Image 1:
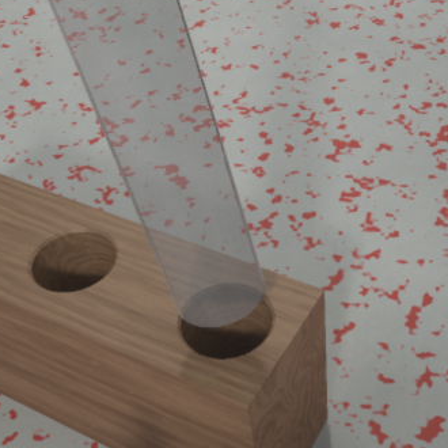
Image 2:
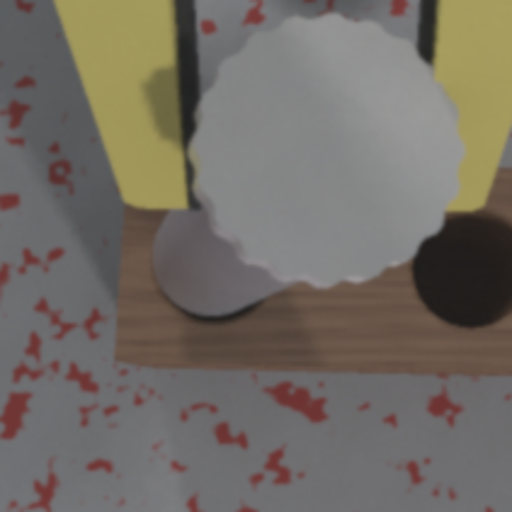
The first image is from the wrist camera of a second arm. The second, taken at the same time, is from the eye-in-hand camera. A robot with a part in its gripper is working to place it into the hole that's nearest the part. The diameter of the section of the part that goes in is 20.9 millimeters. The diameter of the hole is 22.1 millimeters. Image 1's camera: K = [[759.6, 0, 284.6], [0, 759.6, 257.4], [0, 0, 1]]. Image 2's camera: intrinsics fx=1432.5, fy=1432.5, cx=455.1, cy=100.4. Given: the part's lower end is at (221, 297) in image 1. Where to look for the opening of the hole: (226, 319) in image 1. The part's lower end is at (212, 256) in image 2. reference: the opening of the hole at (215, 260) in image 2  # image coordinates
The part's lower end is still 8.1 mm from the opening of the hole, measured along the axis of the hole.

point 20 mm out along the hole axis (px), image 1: (216, 261)
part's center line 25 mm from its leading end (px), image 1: (191, 212)
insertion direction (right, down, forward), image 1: [0.05, 0.70, 0.72]
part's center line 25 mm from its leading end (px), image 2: (227, 242)
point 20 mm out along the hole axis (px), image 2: (206, 249)
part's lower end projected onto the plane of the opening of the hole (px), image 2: (216, 260)
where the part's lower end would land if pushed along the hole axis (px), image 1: (225, 319)

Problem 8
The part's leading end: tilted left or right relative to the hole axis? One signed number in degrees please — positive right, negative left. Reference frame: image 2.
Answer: -10

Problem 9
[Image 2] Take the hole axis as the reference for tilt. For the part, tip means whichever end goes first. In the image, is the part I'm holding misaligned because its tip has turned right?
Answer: No
